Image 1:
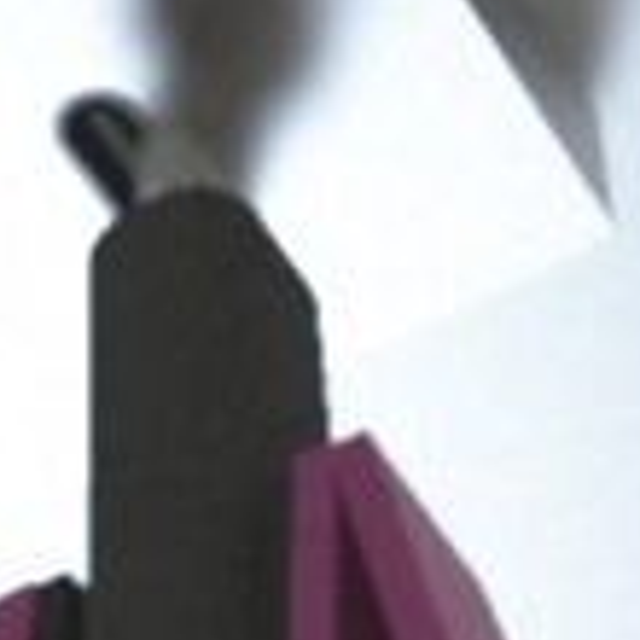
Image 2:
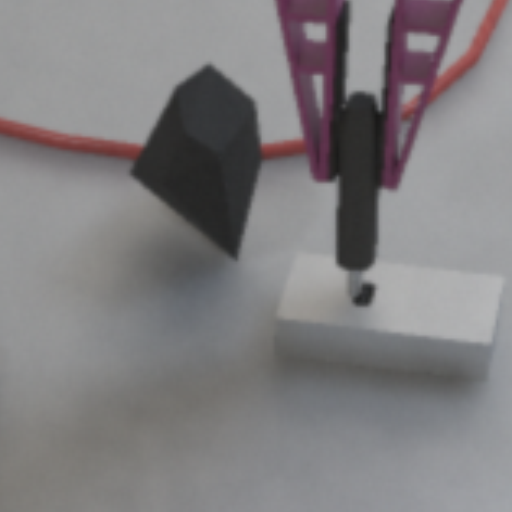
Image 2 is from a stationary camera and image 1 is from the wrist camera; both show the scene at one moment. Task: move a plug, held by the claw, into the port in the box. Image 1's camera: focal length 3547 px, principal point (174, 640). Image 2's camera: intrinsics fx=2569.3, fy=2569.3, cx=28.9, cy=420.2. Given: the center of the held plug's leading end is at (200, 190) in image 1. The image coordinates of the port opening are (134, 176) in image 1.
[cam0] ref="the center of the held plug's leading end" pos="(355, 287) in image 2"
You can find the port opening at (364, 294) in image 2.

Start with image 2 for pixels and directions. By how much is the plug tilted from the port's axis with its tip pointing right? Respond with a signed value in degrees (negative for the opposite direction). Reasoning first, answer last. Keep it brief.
Tip at (355, 287)
30 mm back along its center line: (359, 163)
If it were straight, that would be at (363, 164)
The difference has a component of 4.8 px left
At about 4.87 px/mm, that's 4.8 / 4.87 = 1.0 mm
Its back end leans asin(1.0 / 30) = 2° that way, so its tip points right
So: 2
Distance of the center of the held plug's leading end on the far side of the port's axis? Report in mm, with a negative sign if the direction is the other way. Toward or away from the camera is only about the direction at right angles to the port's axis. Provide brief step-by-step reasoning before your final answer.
Image 2: tip at (355, 287), port at (364, 294)
Image 1: tip at (200, 190), port at (134, 176)
Let g be the gap along the axis, d the offset away from image 2's camera, and s the offset to the right in image 2
s ≈ -1.9 mm
In image 2 it looks 1.3 mm out along the axis: 0.85 g + 0.53 d = 1.3
In image 1 it looks 2.9 mm across the axis (right is positive): 0.64 d - 0.77 s = 2.9
Solving: g = 0.1 mm, d = 2.2 mm
So: 2.2
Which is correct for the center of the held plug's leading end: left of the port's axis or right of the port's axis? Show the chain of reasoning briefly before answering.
Tip at (355, 287), port at (364, 294)
Gap along the axis ≈ 0.2 mm
Pushed straight in, it lands at (355, 288)
Its miss has a component of 9.0 px left
Scale that way ≈ 4.73 px/mm
Offset = 9.0 / 4.73 = 1.9 mm
So: left
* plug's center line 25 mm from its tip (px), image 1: (215, 558)
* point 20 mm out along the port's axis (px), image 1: (124, 467)
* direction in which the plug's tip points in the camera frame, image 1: [-0.02, -0.67, 0.74]
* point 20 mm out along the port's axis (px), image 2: (369, 212)
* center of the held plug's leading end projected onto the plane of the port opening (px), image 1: (200, 187)
